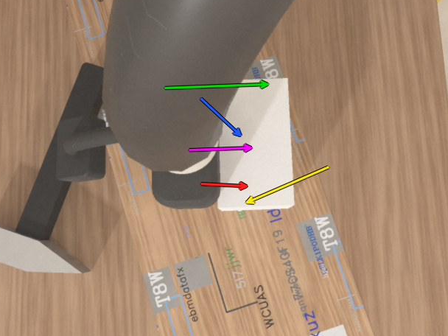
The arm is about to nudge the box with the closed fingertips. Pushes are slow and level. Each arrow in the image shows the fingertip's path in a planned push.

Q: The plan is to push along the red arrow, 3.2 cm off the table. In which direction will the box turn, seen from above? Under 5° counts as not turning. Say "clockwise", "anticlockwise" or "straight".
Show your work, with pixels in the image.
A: The push goes from (201, 183) to (246, 186).
In the image, it goes mostly right.
The center of mass is at (253, 147).
The push's line passes below the center of mass.
Pushing right, below the center of mass, turns it counterclockwise.
Answer: anticlockwise
